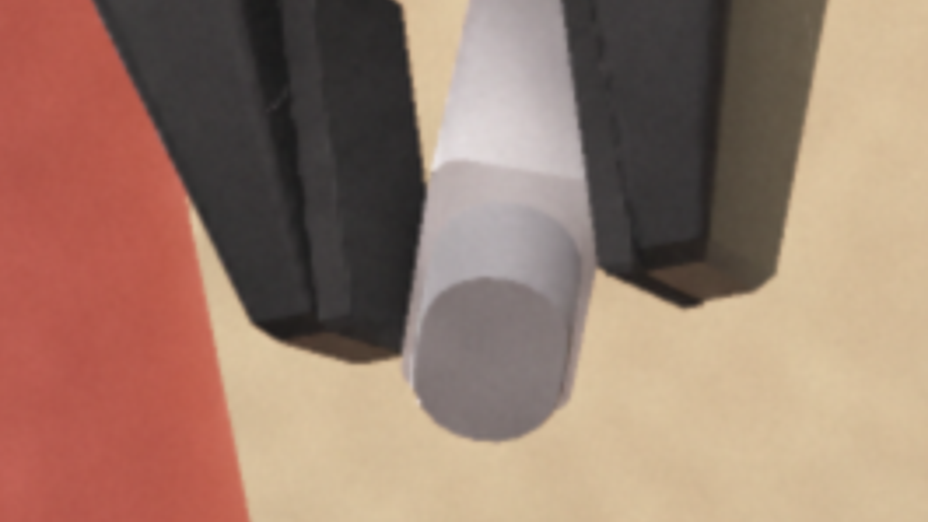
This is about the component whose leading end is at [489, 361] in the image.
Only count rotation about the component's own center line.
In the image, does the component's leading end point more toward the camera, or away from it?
toward
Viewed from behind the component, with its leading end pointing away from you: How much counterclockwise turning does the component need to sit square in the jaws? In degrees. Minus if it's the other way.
-26.2
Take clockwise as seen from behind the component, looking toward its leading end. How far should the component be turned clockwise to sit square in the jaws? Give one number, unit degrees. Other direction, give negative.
26.2
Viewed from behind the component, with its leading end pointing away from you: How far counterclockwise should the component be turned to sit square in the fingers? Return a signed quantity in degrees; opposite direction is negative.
-26.2
